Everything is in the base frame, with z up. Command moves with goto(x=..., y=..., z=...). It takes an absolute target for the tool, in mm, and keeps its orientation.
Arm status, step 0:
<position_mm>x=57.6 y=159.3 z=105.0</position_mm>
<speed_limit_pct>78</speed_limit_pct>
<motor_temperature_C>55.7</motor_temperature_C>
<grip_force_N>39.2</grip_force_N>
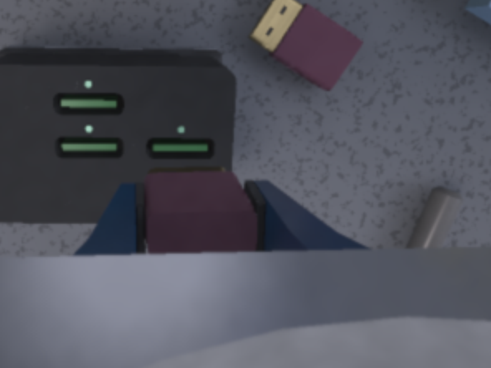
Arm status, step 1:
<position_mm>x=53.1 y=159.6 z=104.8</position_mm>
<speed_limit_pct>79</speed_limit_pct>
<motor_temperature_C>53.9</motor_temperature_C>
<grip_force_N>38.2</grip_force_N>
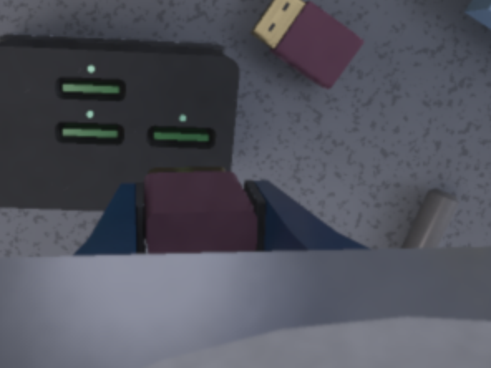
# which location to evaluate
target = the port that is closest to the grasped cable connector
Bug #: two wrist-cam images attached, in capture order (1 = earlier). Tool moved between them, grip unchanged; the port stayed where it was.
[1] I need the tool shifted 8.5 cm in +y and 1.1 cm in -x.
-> goto(x=42.1, y=244.6, z=104.8)
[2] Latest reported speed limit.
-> 79%
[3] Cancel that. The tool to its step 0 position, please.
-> goto(x=57.6, y=159.3, z=105.0)
